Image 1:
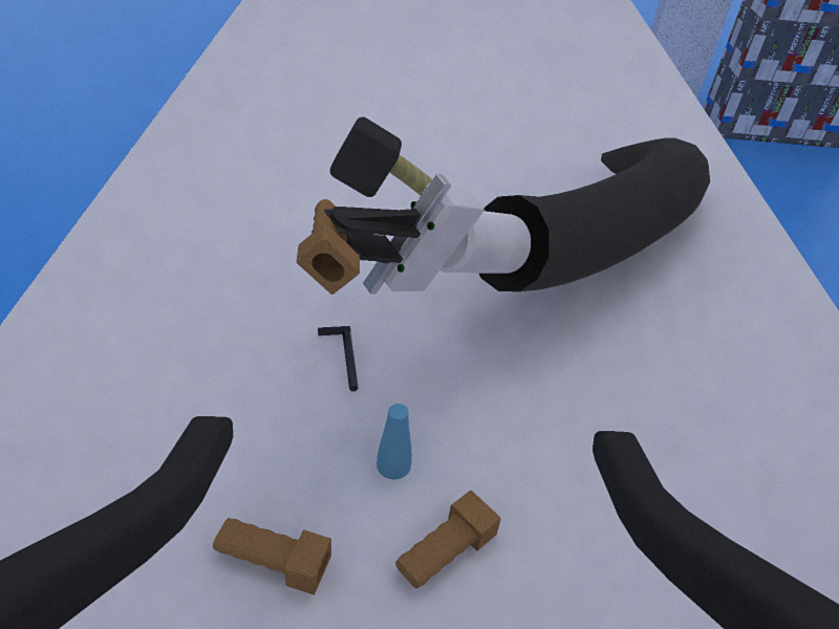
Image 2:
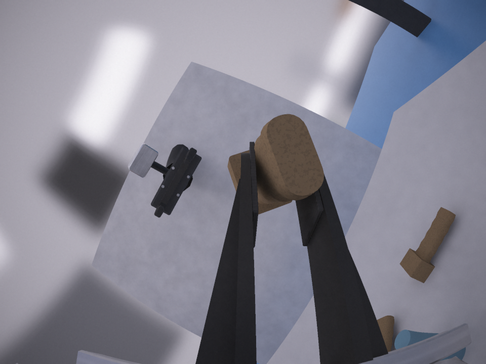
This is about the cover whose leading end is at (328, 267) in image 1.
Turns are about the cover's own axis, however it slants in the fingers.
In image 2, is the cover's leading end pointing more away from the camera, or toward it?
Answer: Away

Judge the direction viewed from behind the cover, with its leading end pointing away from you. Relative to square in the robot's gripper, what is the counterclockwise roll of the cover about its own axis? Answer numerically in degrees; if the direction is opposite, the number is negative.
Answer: +19

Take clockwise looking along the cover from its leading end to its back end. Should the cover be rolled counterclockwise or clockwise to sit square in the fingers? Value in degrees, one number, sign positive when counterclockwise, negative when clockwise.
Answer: +19

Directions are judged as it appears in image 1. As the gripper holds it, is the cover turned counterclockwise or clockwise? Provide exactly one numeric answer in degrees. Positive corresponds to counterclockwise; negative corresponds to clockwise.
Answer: -19

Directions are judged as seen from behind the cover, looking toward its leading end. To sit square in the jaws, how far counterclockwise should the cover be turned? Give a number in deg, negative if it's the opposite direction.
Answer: -19
